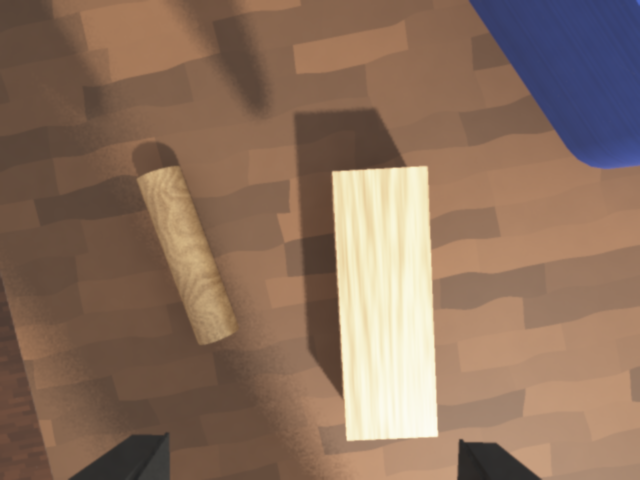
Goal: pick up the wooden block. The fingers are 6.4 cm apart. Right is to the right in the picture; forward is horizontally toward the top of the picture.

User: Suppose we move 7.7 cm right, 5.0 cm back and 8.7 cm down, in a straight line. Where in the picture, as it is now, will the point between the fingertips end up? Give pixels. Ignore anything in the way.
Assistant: (505, 461)

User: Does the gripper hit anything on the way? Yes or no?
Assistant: No
